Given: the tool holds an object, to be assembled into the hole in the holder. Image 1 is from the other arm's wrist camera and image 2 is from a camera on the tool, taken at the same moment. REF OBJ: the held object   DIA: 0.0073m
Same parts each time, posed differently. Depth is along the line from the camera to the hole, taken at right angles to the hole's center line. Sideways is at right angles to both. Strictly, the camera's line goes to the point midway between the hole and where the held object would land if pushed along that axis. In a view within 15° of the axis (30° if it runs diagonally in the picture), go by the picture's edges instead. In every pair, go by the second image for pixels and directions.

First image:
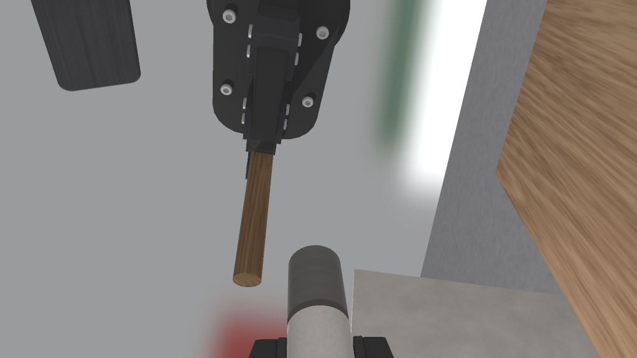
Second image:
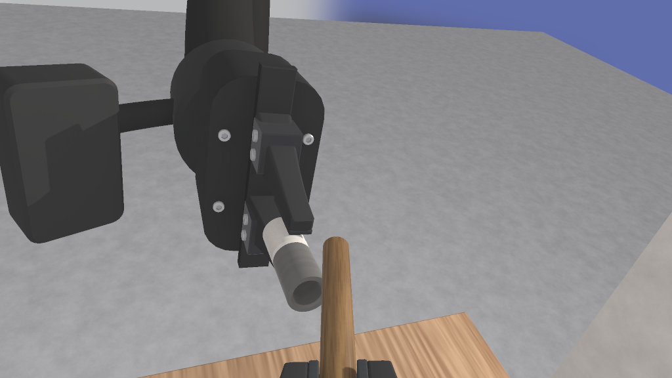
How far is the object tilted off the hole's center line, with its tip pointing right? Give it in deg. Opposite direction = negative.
+18

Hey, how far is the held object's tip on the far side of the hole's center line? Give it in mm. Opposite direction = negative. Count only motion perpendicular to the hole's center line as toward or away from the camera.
-12

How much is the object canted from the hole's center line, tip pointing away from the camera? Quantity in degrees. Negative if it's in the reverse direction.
+8

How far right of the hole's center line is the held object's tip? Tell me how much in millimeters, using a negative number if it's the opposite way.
+13
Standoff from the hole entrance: 2 mm

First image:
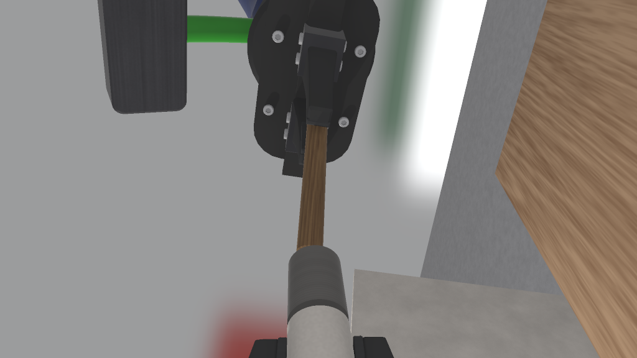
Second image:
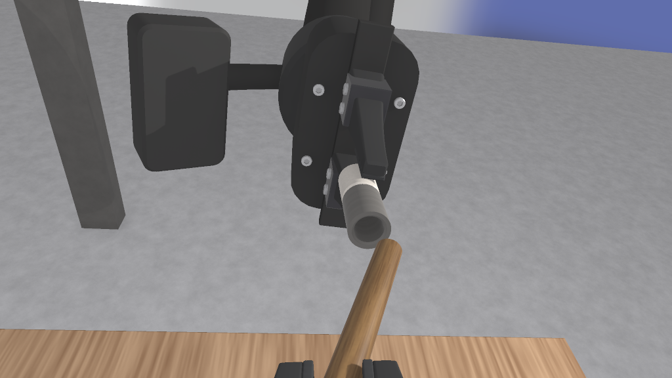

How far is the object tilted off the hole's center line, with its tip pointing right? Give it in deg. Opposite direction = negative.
+21

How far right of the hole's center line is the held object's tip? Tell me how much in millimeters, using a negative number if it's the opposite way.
+4
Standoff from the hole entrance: 11 mm
